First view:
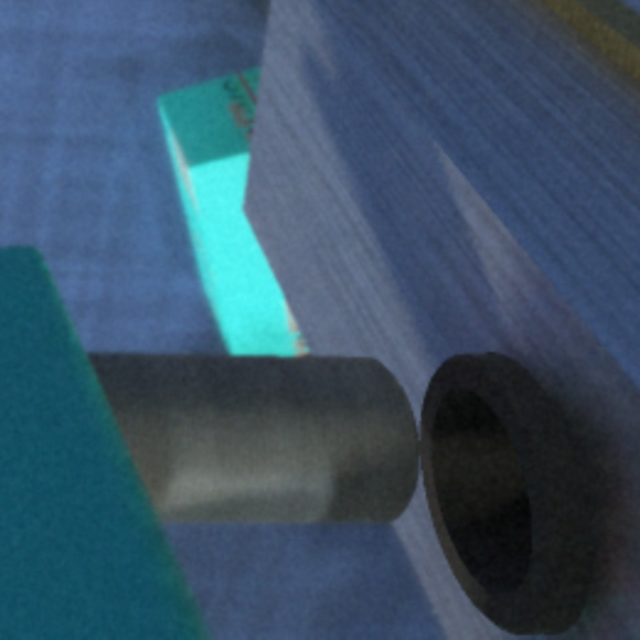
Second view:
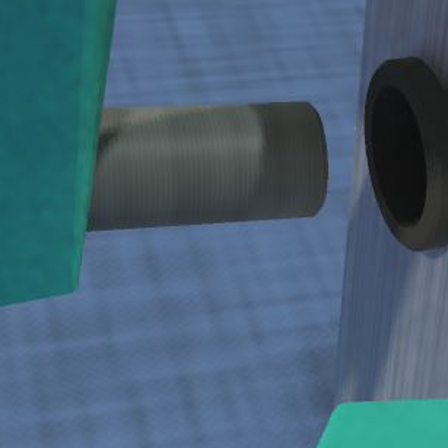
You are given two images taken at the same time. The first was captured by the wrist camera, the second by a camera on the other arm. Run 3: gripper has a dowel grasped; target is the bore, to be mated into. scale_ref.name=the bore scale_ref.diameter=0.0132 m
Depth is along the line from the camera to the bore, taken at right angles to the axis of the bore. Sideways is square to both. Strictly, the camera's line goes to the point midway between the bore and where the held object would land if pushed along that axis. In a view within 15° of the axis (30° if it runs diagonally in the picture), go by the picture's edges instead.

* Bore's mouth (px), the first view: [477, 488]
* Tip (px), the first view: [381, 437]
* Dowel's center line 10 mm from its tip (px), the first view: [239, 436]
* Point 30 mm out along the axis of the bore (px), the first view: [38, 504]
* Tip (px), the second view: [314, 158]
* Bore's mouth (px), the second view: [397, 157]
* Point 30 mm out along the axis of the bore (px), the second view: [60, 208]
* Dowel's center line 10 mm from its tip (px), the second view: [205, 164]
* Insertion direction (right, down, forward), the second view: [0.89, -0.17, 0.42]
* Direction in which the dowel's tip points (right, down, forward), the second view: [0.93, -0.07, 0.37]
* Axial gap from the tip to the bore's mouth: 6.6 mm
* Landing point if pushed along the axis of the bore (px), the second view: [382, 148]
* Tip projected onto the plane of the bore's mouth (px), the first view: [478, 434]

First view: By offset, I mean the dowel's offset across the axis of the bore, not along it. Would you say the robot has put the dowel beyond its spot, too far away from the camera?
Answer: No

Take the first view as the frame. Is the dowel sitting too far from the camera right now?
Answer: No

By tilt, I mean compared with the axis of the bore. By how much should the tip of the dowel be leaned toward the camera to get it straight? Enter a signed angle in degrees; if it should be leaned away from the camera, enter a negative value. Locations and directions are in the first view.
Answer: 6°

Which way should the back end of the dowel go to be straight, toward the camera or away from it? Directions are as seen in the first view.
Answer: Away from the camera, by 6°.

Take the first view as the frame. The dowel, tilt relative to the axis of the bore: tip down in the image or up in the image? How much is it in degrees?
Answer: 2° down

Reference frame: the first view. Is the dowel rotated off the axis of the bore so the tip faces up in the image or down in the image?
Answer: Down

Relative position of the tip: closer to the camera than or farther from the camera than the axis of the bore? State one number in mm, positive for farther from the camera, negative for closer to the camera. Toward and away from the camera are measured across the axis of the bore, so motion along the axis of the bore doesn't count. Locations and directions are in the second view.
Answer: 3.7

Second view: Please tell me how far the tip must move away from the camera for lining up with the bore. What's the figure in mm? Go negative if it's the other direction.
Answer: -3.7
